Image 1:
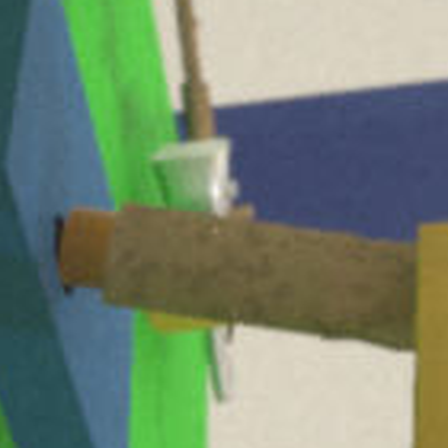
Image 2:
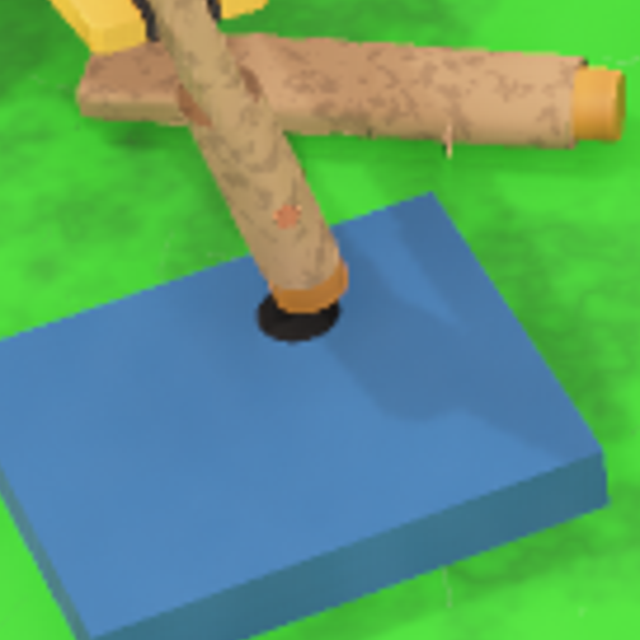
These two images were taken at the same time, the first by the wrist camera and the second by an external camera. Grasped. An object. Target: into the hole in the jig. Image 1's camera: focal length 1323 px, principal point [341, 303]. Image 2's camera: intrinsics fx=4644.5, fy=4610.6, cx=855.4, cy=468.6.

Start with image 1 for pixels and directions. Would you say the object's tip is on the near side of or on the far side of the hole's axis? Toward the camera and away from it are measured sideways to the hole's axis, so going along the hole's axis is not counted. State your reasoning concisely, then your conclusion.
Image 1: tip at [68, 245], hole at [63, 255]
Image 2: tip at [314, 289], hole at [298, 313]
Let g be the gap along the axis, d the offset away from image 1's camera, and s the offset downward in image 1
s ≈ -1.2 mm
In image 1 it looks 0.7 mm out along the axis: 0.98 g + 0.19 d = 0.7
In image 2 it looks 2.5 mm out along the axis: 0.73 g - 0.62 d + 0.28 s = 2.5
Solving: g = 1.3 mm, d = -3.0 mm
=> near side
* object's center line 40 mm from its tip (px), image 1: [406, 296]
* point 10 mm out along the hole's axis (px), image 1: [147, 245]
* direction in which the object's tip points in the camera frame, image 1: [-0.99, -0.15, -0.02]
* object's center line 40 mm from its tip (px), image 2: [189, 33]
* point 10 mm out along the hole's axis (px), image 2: [288, 252]
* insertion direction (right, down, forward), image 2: [0.03, 0.70, 0.71]
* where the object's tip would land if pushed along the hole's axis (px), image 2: [315, 297]
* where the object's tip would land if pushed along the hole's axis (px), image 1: [57, 246]
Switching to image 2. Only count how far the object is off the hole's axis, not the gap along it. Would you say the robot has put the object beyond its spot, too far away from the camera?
Yes
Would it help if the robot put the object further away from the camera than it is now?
No
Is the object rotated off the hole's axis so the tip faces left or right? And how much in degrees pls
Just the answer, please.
right, 14°
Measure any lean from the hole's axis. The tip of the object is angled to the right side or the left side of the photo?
It is angled to the right side.
